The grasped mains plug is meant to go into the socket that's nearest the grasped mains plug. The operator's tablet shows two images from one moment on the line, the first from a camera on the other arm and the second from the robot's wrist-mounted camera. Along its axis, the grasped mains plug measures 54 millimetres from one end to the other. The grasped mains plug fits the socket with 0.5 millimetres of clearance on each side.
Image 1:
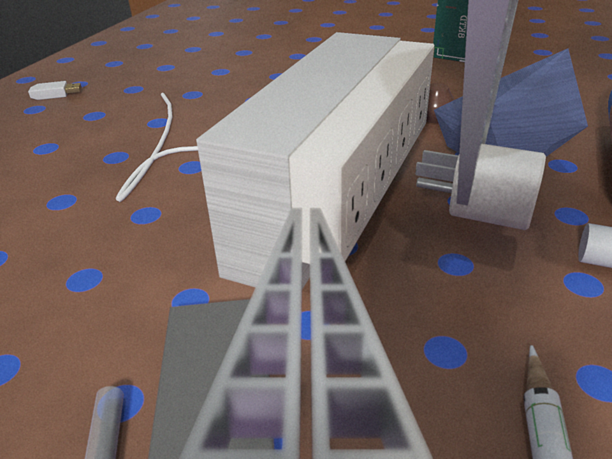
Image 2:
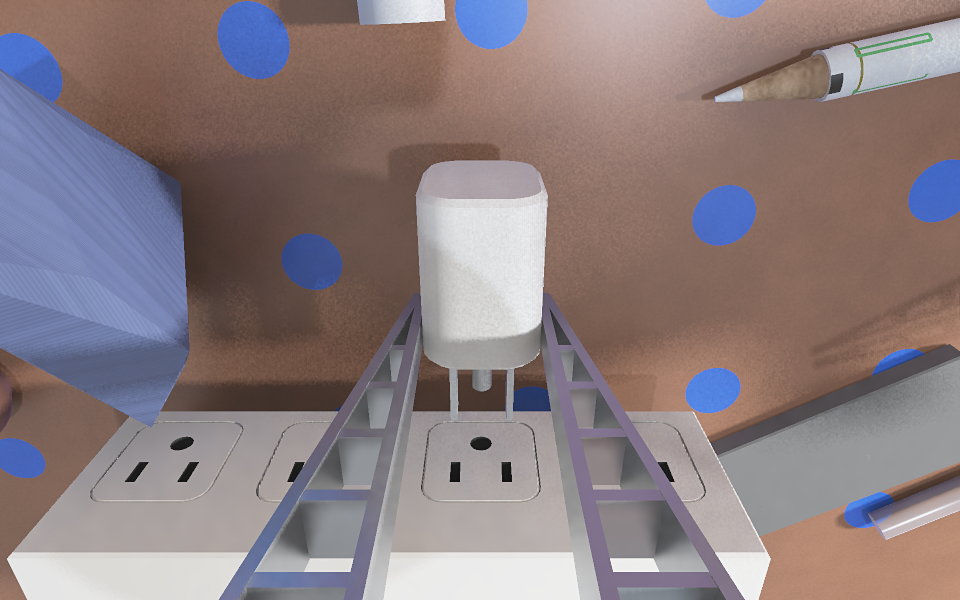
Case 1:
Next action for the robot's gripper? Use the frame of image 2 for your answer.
It's lined up and straight, so guide it straight in.
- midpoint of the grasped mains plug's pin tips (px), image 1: x=418, y=171
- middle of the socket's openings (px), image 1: x=383, y=165
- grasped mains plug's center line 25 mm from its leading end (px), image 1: x=470, y=180
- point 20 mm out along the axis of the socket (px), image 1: x=423, y=172
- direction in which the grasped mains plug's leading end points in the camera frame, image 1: [-0.92, -0.21, 0.34]
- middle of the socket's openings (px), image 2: x=480, y=458
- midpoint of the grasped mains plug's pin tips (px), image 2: x=481, y=400
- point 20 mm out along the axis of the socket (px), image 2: x=480, y=392
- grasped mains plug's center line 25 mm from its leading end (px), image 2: x=481, y=307
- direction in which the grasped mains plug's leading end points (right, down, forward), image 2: [0.00, 0.89, 0.45]
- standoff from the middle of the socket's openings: 17.6 mm
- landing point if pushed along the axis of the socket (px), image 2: x=481, y=458
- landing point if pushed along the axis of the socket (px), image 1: x=383, y=165
